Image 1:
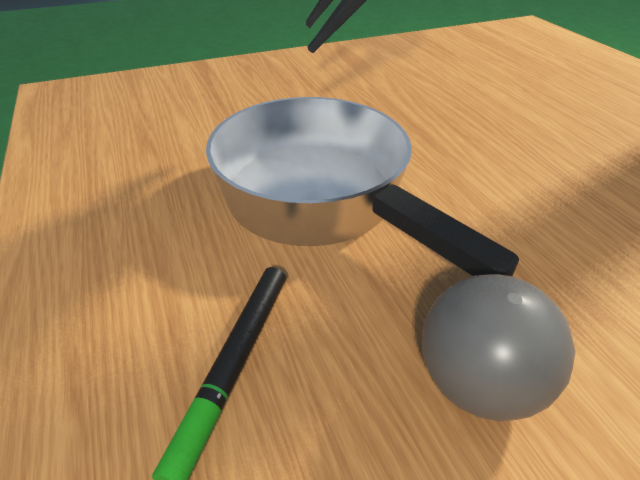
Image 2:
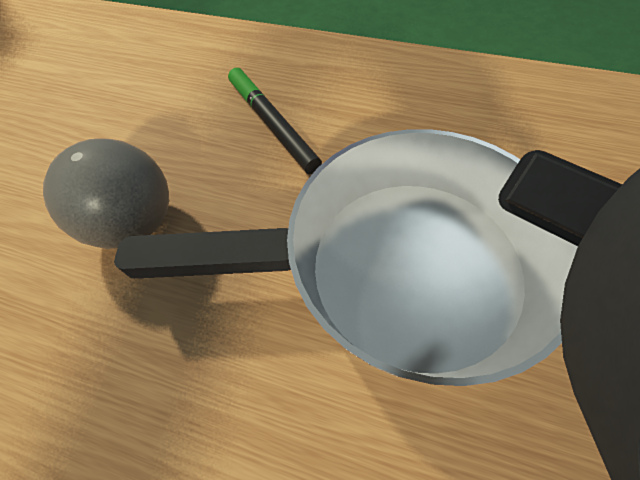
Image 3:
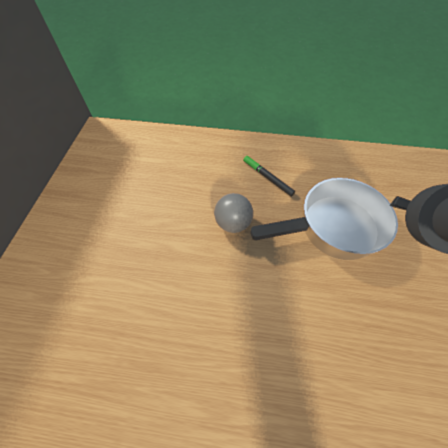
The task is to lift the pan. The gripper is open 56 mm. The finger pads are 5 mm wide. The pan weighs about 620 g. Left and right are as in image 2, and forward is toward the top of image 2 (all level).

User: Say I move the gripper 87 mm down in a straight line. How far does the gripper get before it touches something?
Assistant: All the way
